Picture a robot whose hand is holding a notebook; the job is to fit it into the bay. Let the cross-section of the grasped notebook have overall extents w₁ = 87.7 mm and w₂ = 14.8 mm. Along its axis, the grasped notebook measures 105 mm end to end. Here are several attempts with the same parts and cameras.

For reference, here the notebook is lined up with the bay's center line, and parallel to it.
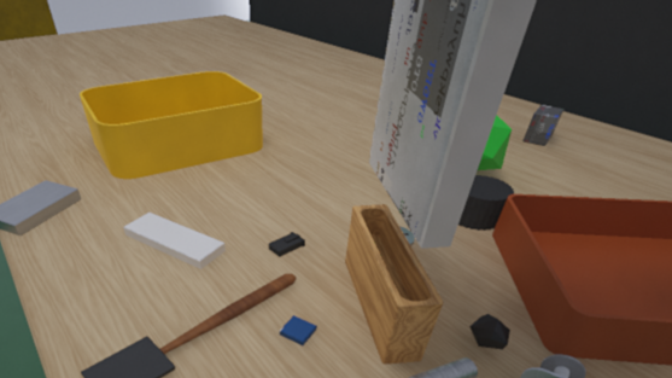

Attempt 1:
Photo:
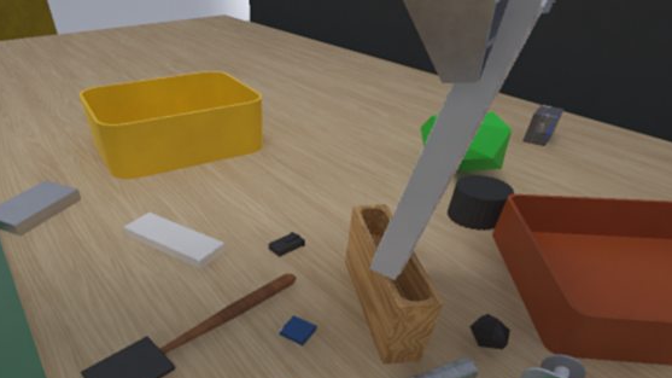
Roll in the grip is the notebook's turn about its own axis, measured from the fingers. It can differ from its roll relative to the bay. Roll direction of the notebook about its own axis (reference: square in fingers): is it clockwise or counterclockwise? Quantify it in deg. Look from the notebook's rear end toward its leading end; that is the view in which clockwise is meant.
counterclockwise, 6°

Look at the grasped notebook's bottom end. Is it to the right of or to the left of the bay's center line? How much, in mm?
right, 6.0 mm

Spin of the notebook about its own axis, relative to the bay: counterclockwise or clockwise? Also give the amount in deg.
clockwise, 34°
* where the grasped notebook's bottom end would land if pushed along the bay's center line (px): (403, 247)
